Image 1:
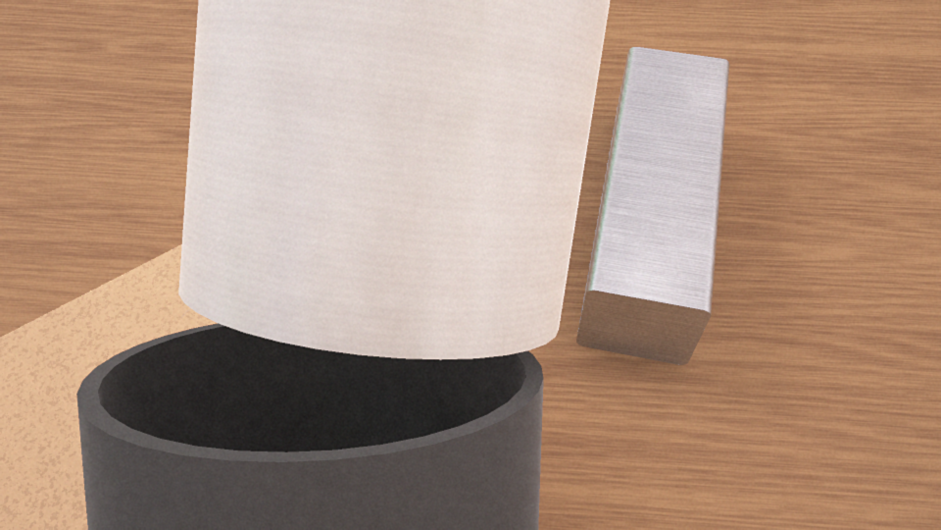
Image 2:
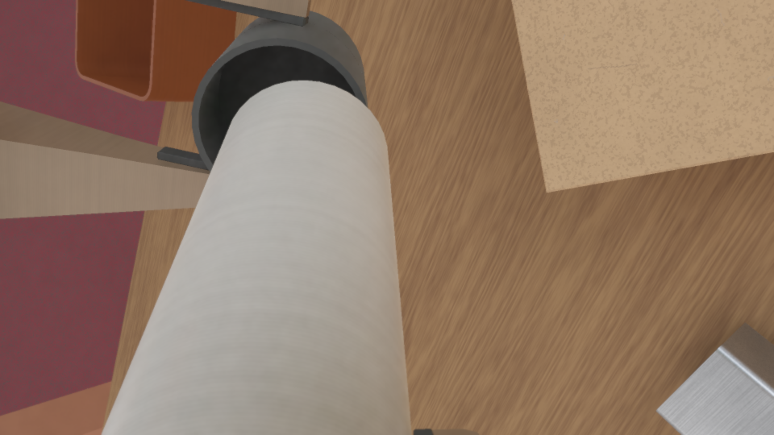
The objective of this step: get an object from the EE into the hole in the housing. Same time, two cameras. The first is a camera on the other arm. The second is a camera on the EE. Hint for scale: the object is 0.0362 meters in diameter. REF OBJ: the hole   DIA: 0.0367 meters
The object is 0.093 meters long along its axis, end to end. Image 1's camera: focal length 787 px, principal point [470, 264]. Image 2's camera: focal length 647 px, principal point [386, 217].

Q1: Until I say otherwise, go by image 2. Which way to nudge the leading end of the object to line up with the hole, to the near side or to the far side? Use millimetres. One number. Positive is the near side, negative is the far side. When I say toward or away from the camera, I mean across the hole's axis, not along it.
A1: +3.9

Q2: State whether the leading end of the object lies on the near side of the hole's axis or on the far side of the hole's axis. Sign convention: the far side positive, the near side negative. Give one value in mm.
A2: +3.9

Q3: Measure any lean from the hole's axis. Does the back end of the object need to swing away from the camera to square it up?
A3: No

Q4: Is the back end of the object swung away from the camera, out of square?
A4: Yes
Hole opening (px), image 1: [322, 366]
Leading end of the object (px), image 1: [374, 300]
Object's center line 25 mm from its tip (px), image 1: [404, 37]
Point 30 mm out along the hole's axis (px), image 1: [314, 20]
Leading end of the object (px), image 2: [307, 158]
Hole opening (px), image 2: [281, 128]
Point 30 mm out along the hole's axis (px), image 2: [266, 177]
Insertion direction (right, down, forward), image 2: [-0.06, -0.43, 0.90]
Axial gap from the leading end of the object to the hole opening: 4.5 mm
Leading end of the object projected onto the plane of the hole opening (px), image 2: [308, 151]
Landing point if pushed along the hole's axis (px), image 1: [375, 344]

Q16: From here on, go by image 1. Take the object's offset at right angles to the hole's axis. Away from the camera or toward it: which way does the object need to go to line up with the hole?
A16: toward

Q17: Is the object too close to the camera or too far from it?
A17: Too far
